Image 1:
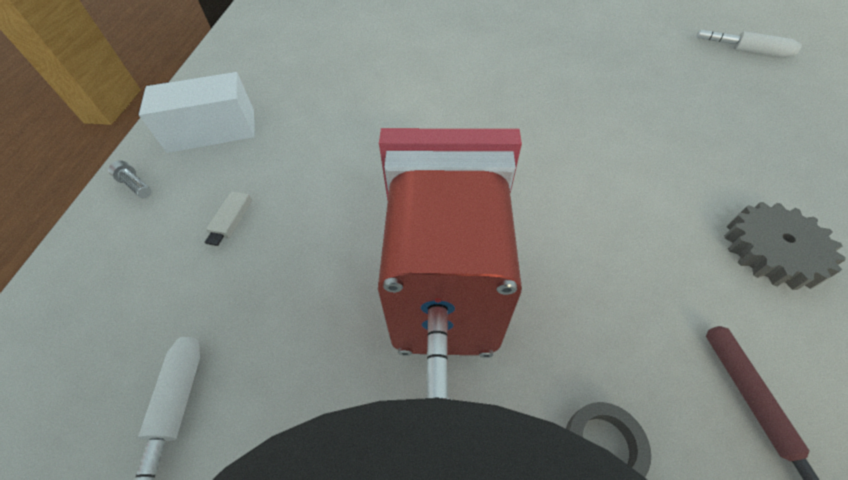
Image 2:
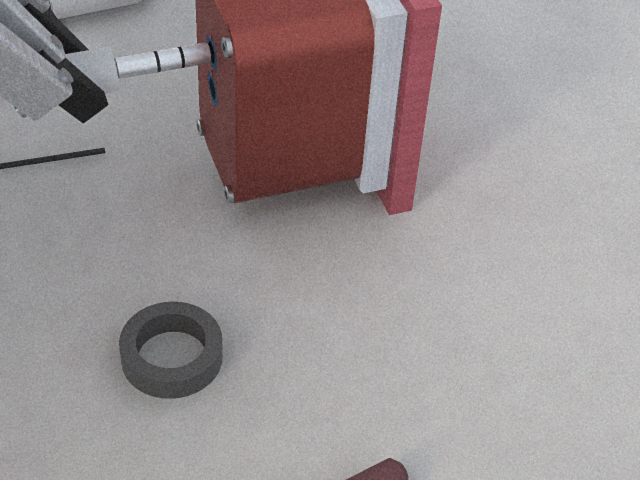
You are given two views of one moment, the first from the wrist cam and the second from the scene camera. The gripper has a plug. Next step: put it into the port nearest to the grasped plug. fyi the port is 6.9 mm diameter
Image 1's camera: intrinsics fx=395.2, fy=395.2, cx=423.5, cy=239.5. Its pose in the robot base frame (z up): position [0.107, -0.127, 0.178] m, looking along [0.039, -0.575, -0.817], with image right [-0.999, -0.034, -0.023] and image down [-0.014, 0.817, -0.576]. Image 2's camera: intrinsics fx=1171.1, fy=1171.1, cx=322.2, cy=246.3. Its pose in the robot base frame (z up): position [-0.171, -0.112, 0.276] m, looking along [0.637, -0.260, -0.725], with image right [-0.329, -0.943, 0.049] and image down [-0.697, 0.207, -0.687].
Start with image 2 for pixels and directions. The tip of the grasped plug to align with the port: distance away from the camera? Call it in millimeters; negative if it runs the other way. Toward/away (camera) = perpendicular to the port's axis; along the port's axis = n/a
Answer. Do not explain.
0.1

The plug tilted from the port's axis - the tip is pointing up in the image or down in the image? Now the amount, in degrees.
0 degrees

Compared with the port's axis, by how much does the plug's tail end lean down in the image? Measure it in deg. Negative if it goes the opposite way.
0
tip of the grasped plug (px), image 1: (437, 308)
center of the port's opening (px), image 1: (437, 308)
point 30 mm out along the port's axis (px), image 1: (436, 402)
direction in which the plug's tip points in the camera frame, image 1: [0.03, -0.82, 0.58]
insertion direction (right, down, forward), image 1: [0.03, -0.82, 0.58]
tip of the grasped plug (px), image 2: (211, 52)
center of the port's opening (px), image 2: (211, 52)
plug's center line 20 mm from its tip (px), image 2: (146, 63)
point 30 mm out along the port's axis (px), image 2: (114, 69)
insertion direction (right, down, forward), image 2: [0.94, -0.21, 0.26]
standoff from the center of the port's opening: 0.2 mm
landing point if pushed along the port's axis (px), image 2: (211, 52)
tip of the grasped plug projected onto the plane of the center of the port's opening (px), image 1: (437, 308)
